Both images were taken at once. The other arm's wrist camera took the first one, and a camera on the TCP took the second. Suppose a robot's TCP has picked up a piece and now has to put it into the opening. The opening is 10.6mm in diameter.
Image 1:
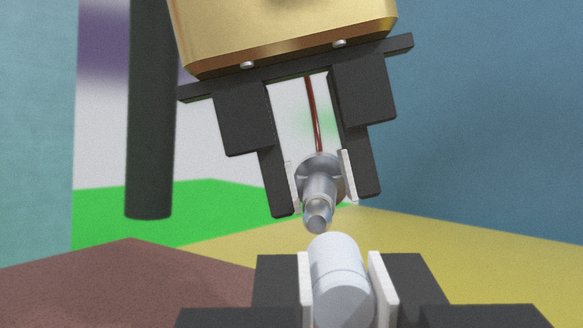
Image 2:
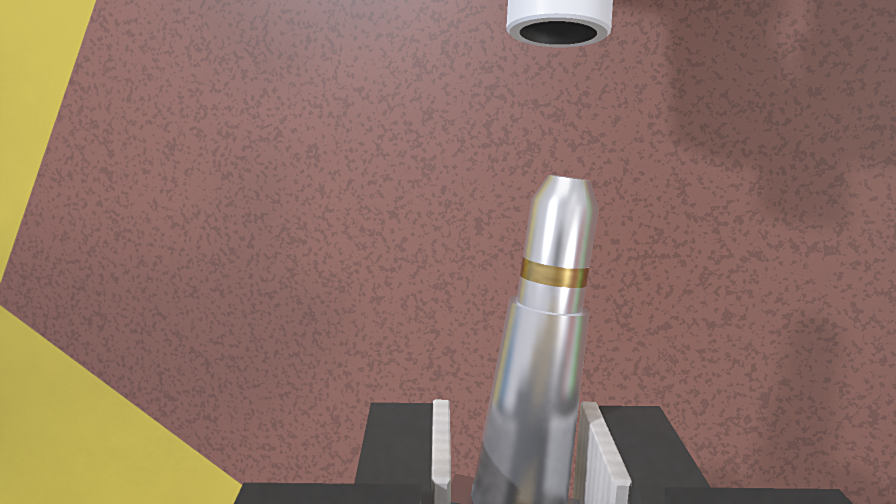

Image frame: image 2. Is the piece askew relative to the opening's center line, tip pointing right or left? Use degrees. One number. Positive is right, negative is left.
5.3
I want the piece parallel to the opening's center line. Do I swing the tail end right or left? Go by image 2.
right
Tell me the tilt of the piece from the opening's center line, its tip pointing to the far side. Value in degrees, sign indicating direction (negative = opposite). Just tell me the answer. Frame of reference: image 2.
-7.3
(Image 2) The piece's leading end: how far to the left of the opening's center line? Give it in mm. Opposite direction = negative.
-2.7
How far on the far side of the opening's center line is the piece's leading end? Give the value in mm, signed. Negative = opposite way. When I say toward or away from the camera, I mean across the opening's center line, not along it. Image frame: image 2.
-0.1
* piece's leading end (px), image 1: [317, 223]
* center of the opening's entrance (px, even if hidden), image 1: [332, 255]
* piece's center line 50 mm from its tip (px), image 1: [320, 187]
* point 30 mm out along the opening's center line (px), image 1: [322, 210]
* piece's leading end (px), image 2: [569, 177]
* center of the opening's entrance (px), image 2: [557, 33]
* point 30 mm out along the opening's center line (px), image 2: [544, 252]
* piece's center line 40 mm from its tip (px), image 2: [526, 452]
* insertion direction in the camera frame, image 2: [0.06, -1.00, -0.01]
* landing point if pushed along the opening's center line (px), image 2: [577, 33]
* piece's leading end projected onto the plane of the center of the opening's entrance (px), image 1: [322, 255]
